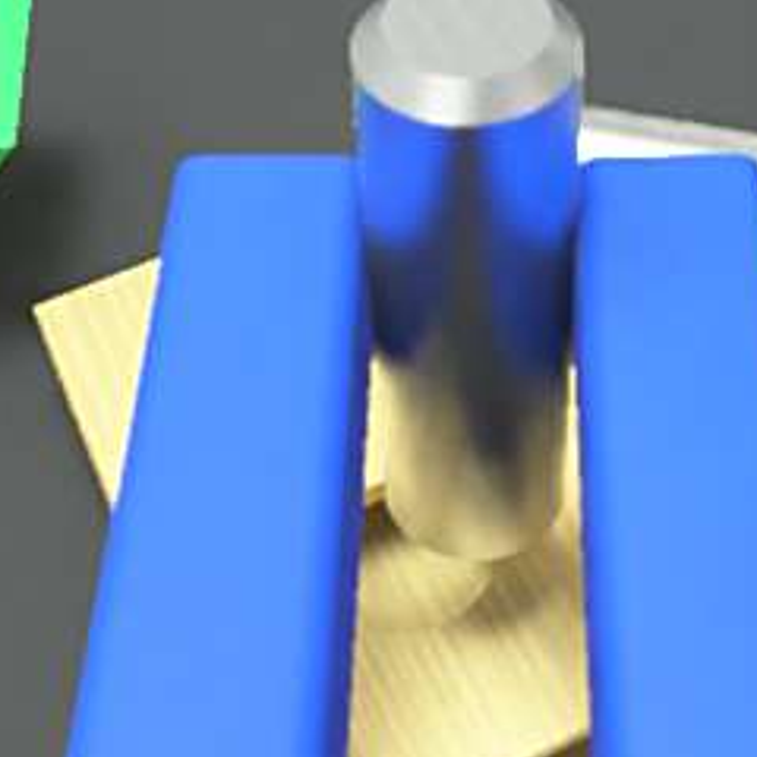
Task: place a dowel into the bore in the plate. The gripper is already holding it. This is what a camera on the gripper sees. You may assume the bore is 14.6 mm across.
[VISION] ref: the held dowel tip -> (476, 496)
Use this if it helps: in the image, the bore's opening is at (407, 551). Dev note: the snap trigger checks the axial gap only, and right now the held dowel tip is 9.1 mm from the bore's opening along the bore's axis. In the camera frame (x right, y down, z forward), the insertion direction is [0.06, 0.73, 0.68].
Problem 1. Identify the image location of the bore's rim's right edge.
(496, 535)

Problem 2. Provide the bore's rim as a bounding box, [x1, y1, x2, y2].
[316, 476, 497, 632]

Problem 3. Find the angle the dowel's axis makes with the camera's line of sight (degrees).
35

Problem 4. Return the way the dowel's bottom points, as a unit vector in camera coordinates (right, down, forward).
[-0.01, 0.73, 0.68]

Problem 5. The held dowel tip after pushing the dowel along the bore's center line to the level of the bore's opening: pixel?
(485, 563)

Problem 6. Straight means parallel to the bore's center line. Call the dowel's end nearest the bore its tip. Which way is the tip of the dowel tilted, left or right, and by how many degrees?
Left, 4 degrees

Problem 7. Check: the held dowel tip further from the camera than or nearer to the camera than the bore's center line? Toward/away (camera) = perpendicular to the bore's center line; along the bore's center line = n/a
nearer

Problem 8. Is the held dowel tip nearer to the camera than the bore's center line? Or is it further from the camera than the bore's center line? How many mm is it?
2 mm nearer

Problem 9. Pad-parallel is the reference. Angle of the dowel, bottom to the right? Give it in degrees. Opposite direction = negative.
0
